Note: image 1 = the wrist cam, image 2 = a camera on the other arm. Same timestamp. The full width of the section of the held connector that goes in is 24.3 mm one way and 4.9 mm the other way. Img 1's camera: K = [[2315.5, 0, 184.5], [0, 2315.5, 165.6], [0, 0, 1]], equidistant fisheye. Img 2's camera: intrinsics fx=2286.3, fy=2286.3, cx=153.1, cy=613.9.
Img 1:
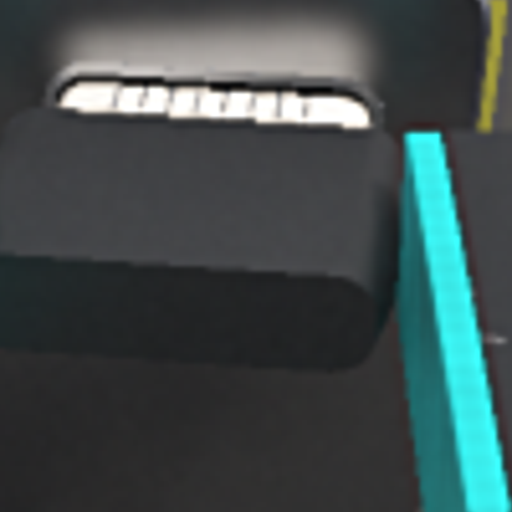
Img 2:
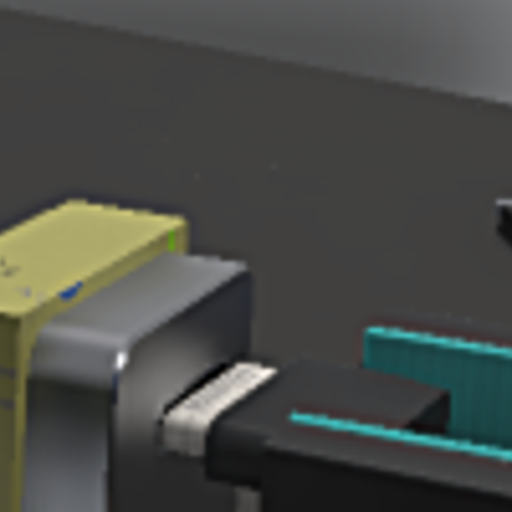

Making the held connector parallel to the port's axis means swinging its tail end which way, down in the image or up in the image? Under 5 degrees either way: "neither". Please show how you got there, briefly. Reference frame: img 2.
Leading end at [203, 404]
10 mm back along its center line: [274, 420]
If it were straight, that would be at [277, 418]
The difference has a component of 2.0 px down in the image
At about 8.02 px/mm, that's 2.0 / 8.02 = 0.2 mm
Its tail end leans asin(0.2 / 10) = 1° that way, so its leading end points up in the image
Answer: neither
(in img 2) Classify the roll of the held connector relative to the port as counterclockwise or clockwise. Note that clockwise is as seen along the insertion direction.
Counterclockwise
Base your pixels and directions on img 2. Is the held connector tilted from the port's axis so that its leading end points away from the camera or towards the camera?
Away
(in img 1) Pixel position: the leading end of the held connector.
[213, 117]
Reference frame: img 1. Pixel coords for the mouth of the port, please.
[213, 110]
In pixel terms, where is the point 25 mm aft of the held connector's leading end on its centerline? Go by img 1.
[173, 289]
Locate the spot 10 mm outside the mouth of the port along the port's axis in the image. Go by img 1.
[210, 175]
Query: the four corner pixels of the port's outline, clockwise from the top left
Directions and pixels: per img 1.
[59, 71], [371, 90], [365, 149], [57, 131]
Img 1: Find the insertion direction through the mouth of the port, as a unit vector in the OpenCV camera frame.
[0.03, -0.50, 0.86]
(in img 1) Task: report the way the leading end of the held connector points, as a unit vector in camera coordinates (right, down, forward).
[0.12, -0.49, 0.86]
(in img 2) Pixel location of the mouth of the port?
[194, 403]
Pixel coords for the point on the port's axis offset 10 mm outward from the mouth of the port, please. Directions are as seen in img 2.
[268, 417]
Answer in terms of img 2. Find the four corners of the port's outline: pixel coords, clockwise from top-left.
[159, 410], [228, 358], [225, 397], [156, 451]
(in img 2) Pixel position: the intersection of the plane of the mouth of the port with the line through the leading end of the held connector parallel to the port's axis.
[194, 402]
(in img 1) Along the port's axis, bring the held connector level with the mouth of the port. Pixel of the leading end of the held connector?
[214, 110]
